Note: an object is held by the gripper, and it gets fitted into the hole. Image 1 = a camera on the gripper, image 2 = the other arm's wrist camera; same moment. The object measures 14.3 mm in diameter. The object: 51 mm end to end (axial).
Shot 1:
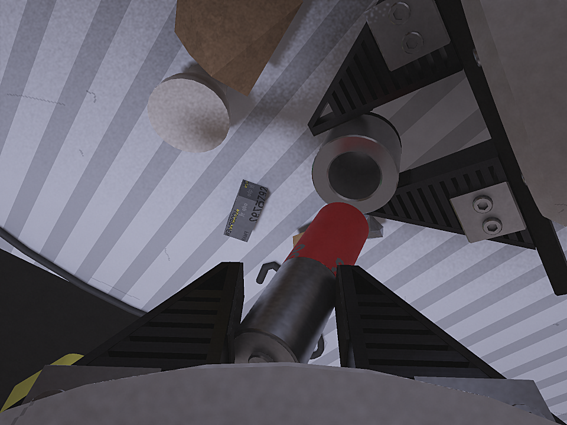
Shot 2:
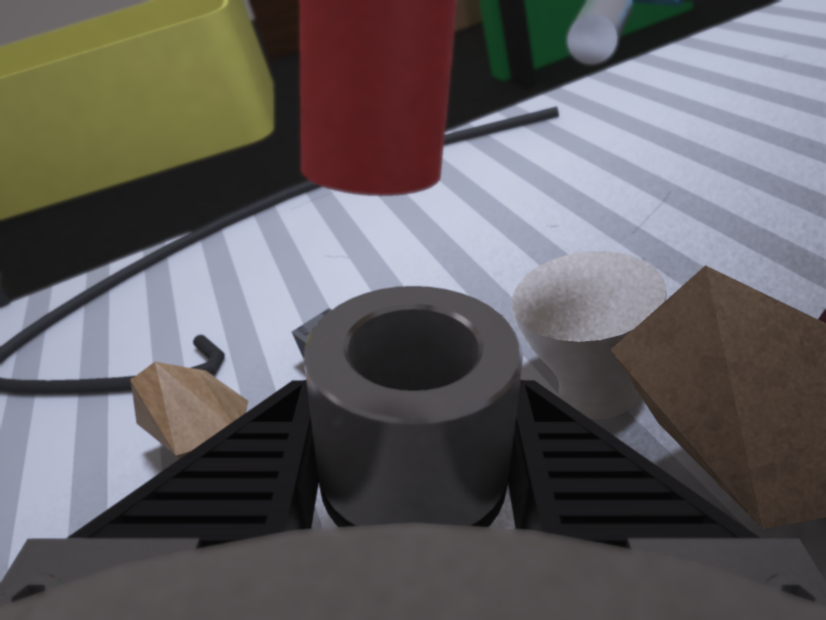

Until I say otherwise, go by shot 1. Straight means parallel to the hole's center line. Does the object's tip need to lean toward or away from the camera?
It needs to lean away from the camera.
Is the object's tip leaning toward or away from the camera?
It's leaning toward the camera.
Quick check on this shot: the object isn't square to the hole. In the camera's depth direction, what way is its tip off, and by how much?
Toward the camera, 2°
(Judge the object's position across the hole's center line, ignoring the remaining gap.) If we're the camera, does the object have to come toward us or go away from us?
toward us
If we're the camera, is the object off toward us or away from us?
away from us
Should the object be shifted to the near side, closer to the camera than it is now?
Yes
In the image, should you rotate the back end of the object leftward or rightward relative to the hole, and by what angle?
Rightward, 8°
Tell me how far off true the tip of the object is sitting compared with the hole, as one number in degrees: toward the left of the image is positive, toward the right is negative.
-8°
